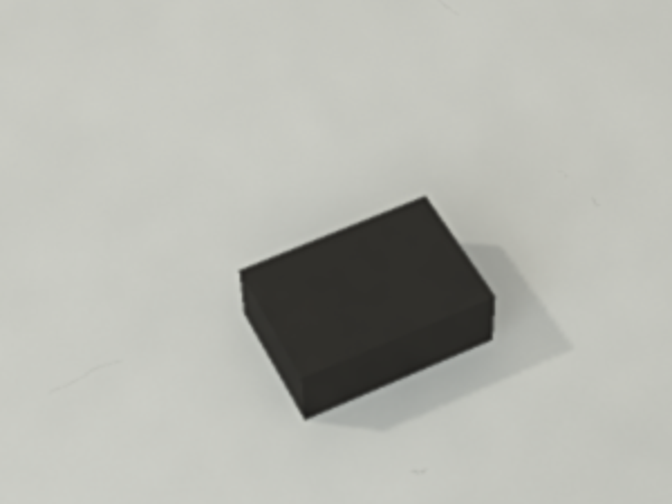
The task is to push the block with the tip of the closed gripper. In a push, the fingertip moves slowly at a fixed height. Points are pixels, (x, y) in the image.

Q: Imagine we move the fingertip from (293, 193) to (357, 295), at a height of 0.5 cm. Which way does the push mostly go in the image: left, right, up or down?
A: down

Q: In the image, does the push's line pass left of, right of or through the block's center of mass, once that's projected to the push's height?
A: Through it

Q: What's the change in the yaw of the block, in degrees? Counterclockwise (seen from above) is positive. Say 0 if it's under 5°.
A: 0
